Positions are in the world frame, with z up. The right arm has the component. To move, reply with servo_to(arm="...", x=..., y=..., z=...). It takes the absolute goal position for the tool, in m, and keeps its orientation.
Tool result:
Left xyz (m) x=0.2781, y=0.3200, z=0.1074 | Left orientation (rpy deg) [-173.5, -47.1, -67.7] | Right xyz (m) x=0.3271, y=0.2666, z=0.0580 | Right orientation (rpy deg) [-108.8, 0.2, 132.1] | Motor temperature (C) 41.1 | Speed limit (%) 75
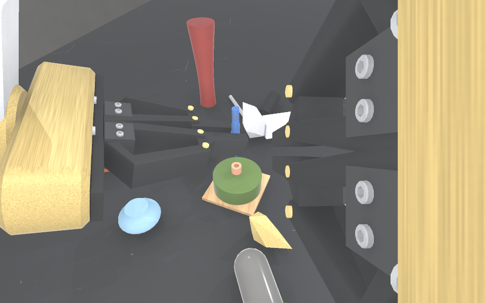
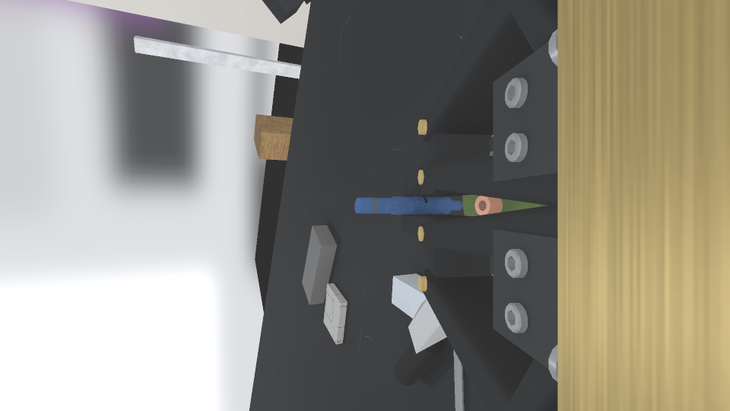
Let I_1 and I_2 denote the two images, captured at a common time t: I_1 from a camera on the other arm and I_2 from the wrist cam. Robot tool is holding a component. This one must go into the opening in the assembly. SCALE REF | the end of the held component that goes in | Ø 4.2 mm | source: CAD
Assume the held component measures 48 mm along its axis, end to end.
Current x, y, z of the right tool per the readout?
x=0.3271, y=0.2666, z=0.0580
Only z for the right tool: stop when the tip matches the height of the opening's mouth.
servo_to(arm="right", x=0.3271, y=0.2666, z=0.0448)
